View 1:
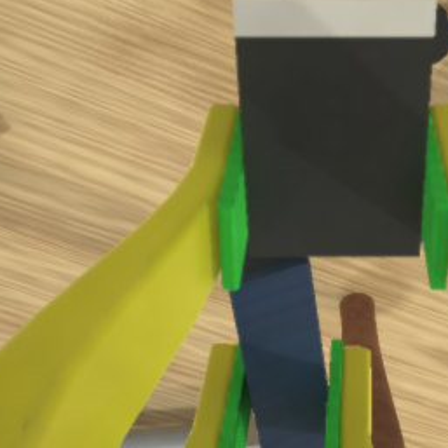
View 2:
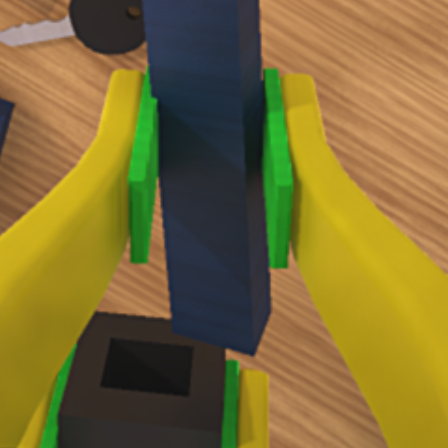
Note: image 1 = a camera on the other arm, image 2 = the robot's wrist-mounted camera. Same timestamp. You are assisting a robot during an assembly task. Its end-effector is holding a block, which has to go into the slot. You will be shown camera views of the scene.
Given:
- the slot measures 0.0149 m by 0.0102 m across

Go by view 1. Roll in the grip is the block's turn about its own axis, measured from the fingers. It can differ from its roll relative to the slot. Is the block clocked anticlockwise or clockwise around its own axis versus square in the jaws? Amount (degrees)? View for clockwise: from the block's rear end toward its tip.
Clockwise, 20°
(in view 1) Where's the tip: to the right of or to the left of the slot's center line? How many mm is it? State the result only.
Left, 12.3 mm
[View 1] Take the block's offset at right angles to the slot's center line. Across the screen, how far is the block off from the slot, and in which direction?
12.3 mm to the left
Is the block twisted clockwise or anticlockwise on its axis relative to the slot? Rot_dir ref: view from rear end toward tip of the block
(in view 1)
Clockwise
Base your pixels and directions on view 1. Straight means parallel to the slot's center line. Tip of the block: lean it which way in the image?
Right
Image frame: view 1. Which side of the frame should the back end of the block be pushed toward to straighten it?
Left
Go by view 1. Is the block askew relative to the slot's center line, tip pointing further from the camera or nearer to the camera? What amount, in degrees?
Further, 3°
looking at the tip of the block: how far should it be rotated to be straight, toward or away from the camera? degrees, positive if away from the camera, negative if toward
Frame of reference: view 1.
-3°
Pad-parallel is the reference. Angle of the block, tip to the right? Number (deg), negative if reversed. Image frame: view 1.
-4
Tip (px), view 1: [263, 251]
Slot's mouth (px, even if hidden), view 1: [334, 204]
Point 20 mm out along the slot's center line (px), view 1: [334, 288]
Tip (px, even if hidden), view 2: [222, 325]
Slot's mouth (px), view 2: [148, 366]
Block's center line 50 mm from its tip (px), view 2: [205, 58]
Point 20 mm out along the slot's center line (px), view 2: [150, 269]
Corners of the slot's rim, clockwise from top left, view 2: [110, 337], [194, 346], [188, 396], [99, 387]
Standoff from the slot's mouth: 10.5 mm
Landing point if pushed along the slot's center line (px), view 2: [219, 374]
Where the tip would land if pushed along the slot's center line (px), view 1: [261, 205]
